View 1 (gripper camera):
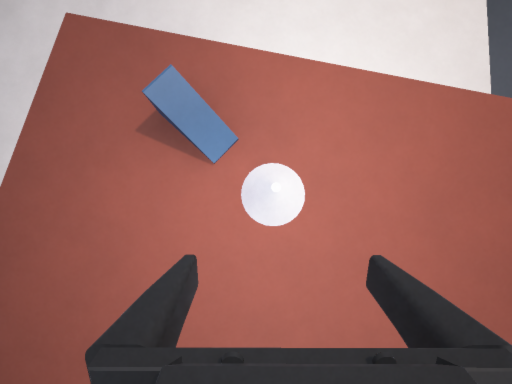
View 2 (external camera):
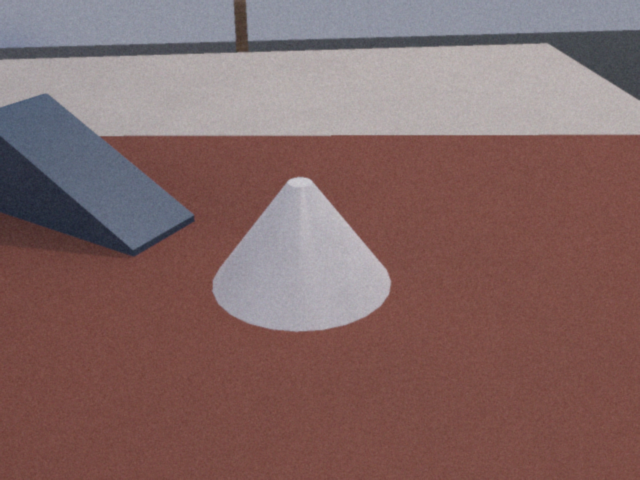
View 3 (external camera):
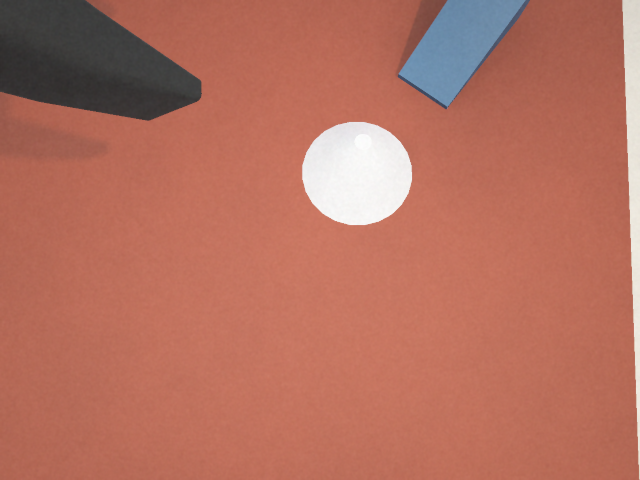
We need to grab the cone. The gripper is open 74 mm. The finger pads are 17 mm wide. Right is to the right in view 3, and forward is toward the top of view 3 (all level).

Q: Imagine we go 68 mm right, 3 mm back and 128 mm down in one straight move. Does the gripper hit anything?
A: No.
